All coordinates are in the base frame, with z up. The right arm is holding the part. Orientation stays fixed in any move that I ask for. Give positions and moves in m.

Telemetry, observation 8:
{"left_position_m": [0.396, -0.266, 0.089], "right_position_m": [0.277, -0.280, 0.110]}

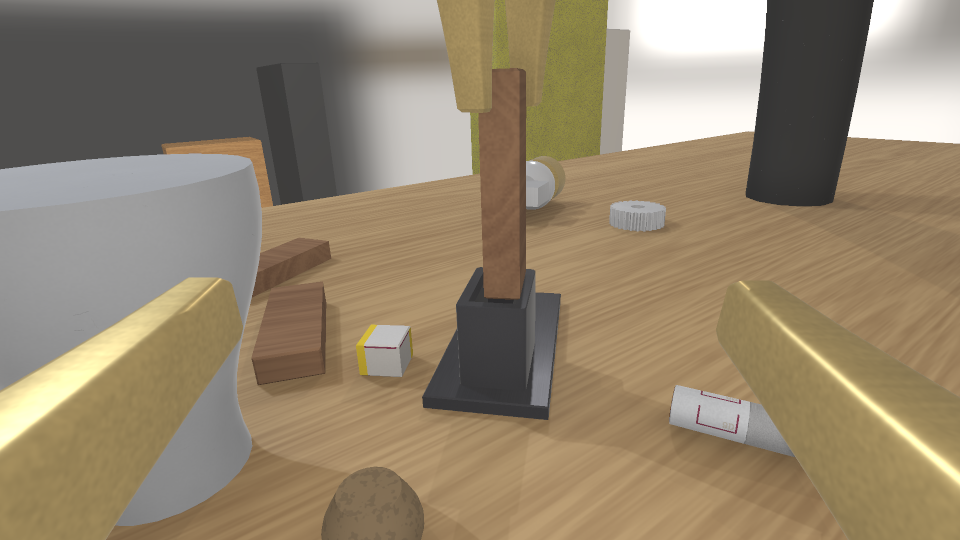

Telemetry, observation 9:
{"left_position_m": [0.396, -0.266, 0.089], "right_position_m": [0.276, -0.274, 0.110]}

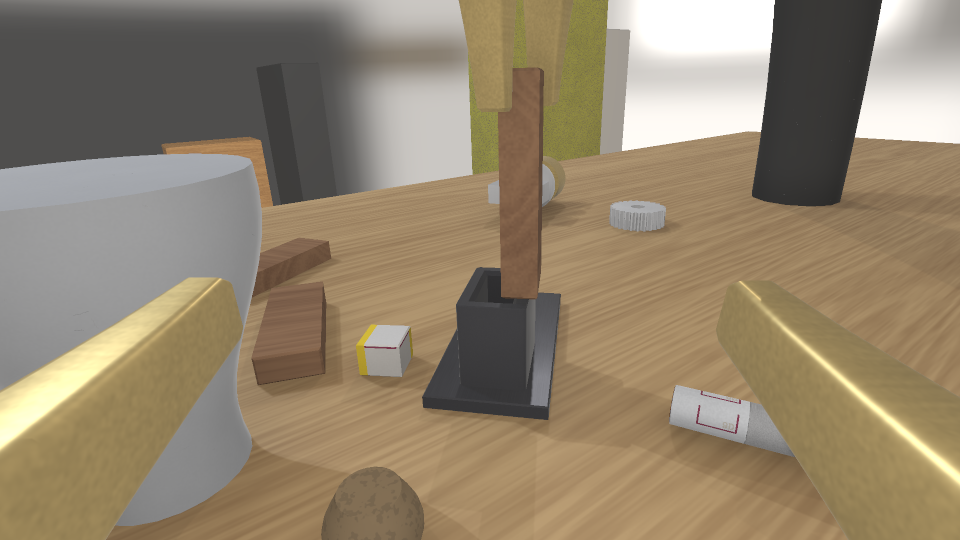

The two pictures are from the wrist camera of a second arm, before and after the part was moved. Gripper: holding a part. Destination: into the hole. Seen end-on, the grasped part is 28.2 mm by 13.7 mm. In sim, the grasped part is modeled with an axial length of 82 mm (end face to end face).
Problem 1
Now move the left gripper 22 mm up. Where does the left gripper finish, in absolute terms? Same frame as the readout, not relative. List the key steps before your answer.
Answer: Now at [0.396, -0.266, 0.089]
Move by [0.000, 0.000, 0.022]
x: 0.396 + 0.000 = 0.396
y: -0.266 + 0.000 = -0.266
z: 0.089 + 0.022 = 0.111
=> [0.396, -0.266, 0.111]
